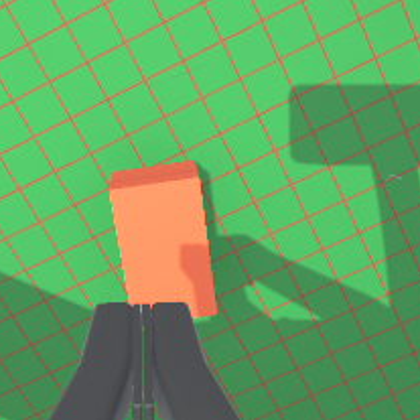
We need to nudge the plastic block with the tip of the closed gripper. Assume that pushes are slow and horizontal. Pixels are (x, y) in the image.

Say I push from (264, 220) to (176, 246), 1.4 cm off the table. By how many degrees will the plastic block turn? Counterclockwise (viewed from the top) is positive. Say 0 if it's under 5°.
0

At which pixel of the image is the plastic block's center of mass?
(163, 242)

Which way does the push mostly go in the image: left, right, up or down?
left
